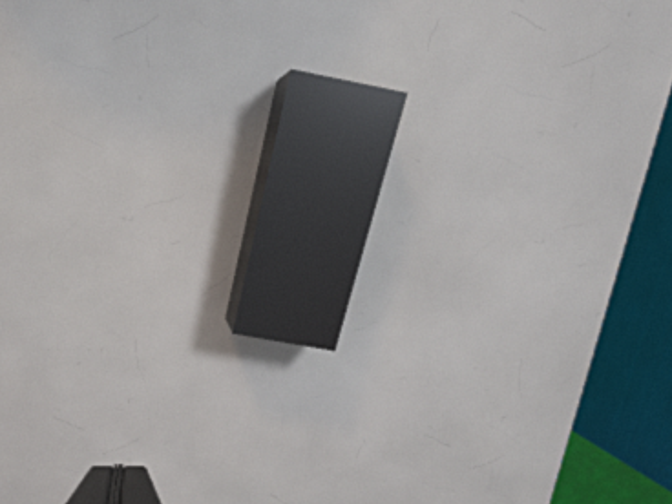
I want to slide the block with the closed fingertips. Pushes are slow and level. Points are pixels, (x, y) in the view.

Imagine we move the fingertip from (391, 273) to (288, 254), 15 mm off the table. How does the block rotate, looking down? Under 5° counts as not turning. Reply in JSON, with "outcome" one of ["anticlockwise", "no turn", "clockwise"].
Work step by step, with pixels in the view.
In the view, it goes mostly left.
The center of mass is at (306, 217).
The push's line passes below the center of mass.
Pushing left, below the center of mass, turns it clockwise.
Answer: {"outcome": "clockwise"}
